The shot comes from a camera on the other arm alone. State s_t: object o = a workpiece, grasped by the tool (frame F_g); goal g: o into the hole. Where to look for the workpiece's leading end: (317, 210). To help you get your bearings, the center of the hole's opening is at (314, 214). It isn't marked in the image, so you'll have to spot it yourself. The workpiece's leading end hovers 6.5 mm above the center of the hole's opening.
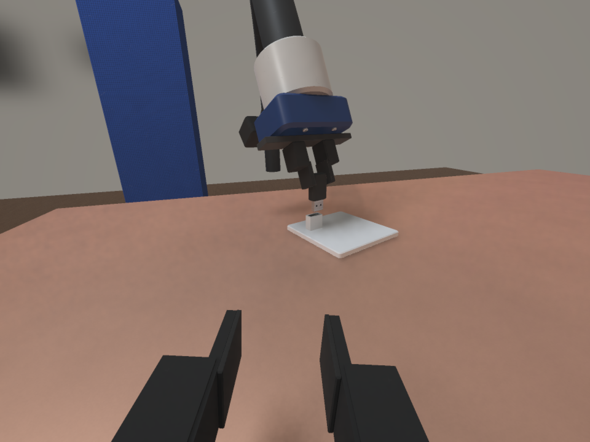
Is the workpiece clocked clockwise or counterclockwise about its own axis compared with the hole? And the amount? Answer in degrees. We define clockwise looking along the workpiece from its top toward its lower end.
Can't tell exactly from this view: probably between 25° clockwise and 16° counterclockwise. I'd look again from closer, or from another side.
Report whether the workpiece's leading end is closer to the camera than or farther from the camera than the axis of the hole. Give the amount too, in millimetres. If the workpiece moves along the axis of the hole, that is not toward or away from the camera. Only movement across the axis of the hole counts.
Unclear from this view: probably between 16 mm closer and 1 mm closer. I'd look again from closer, or from another side.
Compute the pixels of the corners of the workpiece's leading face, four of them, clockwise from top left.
(311, 210), (320, 208), (323, 209), (314, 211)
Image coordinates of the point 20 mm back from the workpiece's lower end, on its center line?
(317, 191)
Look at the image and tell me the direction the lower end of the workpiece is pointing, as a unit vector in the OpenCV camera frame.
[0.02, 0.93, 0.36]
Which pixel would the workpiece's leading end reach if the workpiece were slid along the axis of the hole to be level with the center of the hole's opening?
(317, 216)
